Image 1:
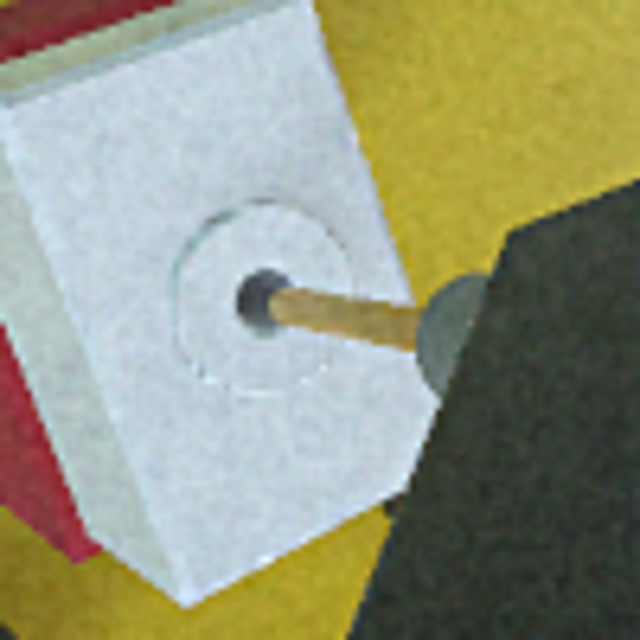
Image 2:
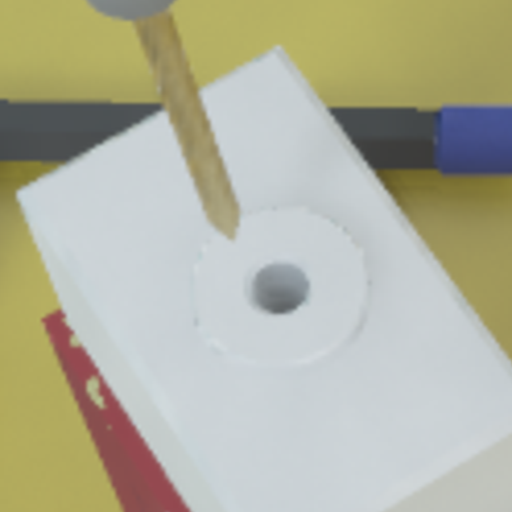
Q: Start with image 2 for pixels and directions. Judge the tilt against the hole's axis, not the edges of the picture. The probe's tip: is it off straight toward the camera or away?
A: Toward, by 3.1°.

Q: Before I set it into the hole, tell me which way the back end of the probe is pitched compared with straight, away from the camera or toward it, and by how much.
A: Away from the camera by 3.1°

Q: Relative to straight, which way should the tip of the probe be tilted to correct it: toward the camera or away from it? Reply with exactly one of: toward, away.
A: away

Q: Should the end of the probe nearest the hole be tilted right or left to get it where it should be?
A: left

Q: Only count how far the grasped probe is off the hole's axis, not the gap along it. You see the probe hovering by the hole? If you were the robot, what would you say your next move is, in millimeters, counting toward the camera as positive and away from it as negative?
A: +1.0 mm

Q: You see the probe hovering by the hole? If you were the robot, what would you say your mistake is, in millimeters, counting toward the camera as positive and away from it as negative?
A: -1.0 mm

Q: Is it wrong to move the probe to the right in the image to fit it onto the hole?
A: No

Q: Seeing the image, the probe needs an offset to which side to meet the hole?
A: The right
